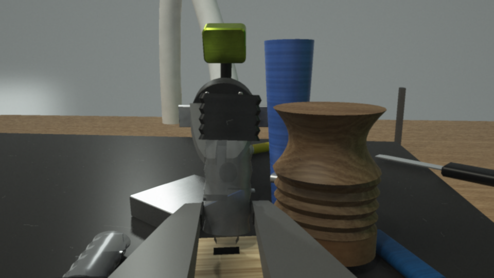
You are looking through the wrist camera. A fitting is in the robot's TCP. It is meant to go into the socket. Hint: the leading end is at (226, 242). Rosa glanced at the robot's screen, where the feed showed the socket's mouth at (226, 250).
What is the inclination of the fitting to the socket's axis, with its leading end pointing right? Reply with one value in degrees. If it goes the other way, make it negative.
-3

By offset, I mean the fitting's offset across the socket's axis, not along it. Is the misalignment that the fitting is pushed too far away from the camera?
Yes

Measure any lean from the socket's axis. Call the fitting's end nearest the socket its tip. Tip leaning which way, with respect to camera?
Toward the camera.

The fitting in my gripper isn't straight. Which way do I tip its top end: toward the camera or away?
Toward the camera.
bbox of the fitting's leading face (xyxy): [216, 240, 235, 244]
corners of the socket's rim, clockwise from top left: (213, 247), (239, 246), (239, 253), (213, 255)
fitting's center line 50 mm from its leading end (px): (229, 136)
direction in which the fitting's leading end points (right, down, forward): [-0.03, 0.99, 0.11]
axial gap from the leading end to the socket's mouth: 2.8 mm
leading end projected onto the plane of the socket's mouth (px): (226, 247)
